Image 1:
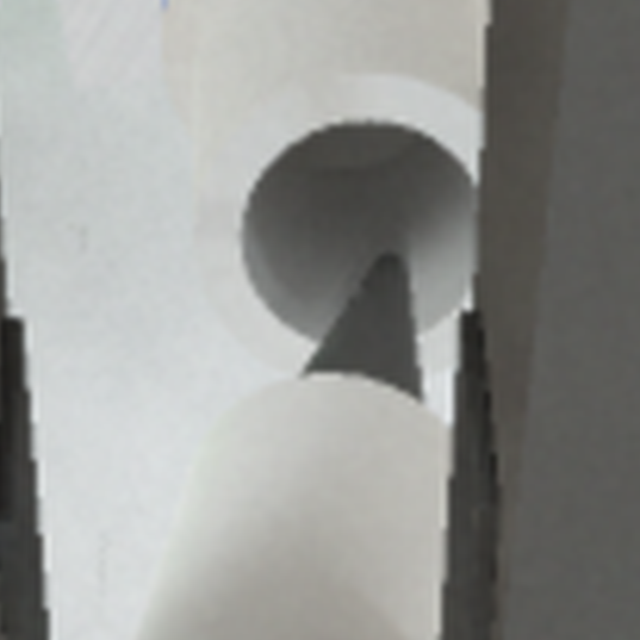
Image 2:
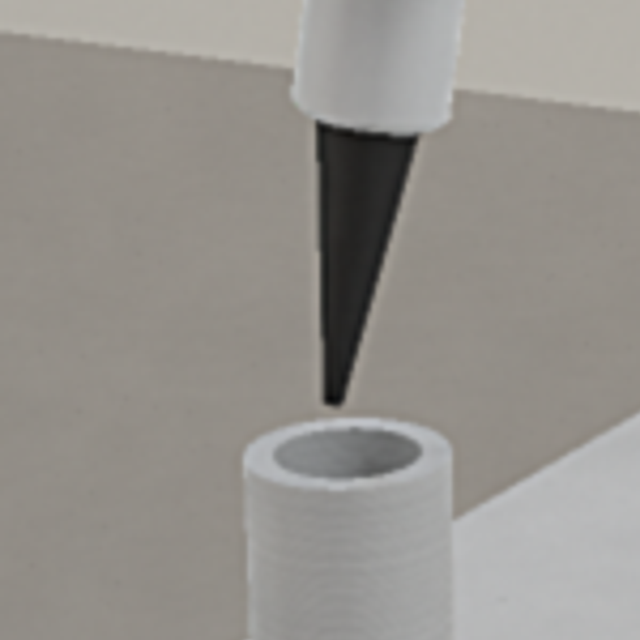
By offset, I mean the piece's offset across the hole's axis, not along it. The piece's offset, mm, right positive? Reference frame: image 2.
-1.4 mm

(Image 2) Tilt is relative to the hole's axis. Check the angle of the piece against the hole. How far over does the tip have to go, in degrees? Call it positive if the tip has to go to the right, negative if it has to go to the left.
+9°
